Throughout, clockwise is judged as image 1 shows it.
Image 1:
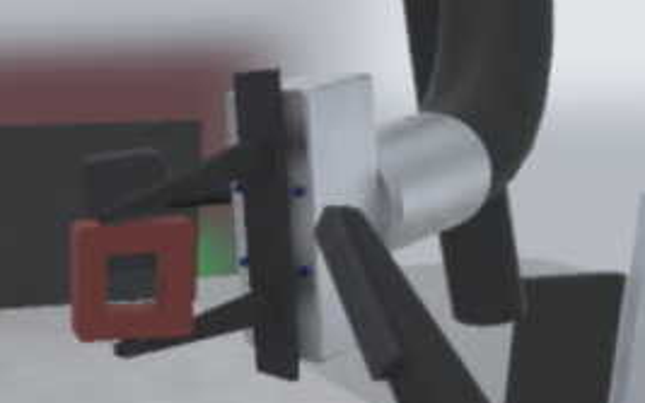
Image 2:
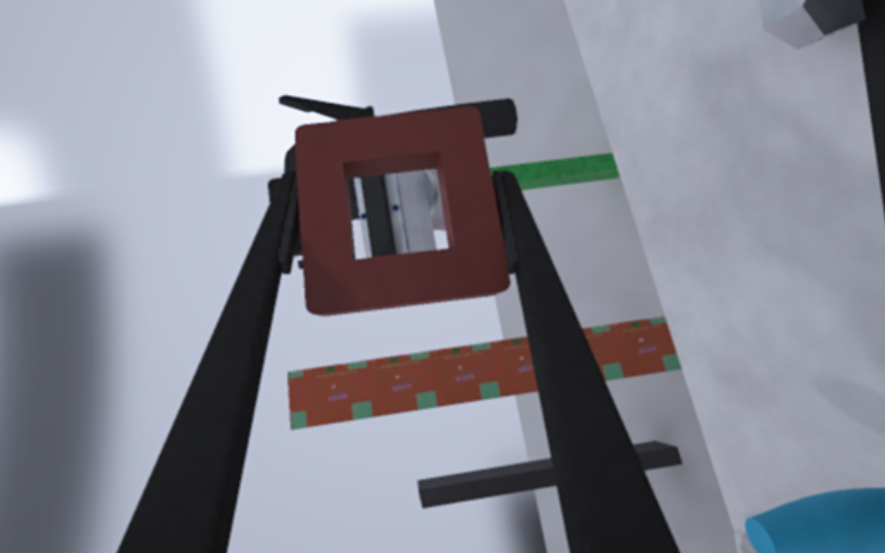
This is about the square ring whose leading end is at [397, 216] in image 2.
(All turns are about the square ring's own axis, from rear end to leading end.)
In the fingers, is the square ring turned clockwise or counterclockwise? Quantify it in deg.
Clockwise, 7°
